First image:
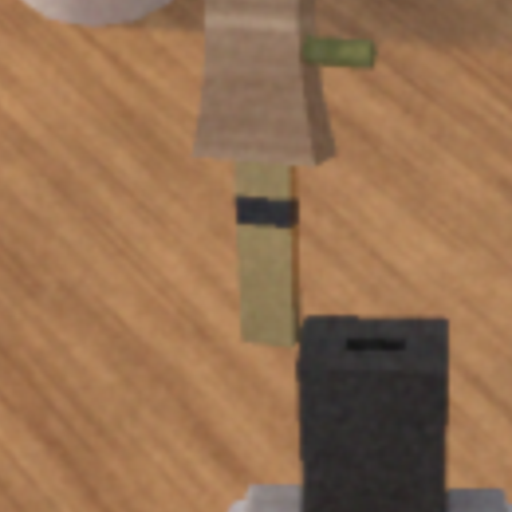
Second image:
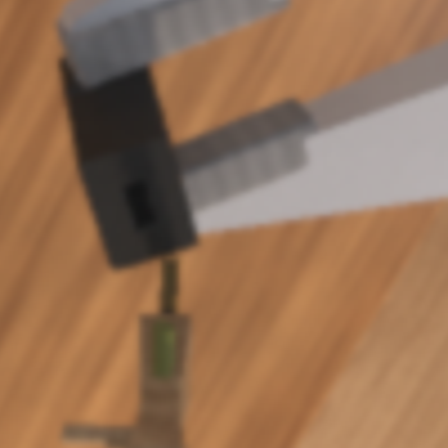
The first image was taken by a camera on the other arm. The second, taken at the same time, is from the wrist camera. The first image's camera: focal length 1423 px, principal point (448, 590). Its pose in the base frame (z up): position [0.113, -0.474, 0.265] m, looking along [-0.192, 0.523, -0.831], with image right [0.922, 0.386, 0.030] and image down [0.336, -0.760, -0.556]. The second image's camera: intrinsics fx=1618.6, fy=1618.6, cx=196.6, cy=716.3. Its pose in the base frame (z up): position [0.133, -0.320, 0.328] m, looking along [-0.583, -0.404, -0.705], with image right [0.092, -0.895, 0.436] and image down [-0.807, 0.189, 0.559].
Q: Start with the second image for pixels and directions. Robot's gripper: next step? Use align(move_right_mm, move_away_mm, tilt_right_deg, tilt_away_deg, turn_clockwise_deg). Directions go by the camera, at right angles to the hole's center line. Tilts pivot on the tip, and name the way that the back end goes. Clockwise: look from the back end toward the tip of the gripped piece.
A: align(-1.5, -8.8, 9, 0, -16)
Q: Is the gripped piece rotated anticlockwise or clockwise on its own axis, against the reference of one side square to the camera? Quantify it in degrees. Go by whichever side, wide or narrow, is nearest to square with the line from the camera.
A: Anticlockwise, 2.7°
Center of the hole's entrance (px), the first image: (374, 342)
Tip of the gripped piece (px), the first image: (271, 342)
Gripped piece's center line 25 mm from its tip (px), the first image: (261, 36)
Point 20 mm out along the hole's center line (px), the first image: (371, 115)
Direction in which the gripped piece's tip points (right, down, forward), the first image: [-0.03, 0.88, 0.47]
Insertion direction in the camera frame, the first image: [-0.02, 0.80, 0.60]
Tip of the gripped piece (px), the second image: (171, 276)
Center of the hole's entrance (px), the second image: (139, 206)
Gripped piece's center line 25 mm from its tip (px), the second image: (161, 411)
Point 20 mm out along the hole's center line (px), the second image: (161, 301)
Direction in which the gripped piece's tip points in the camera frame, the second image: [0.03, -0.72, 0.69]
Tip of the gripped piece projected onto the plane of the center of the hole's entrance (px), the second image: (170, 275)
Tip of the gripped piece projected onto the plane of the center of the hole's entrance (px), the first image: (271, 346)
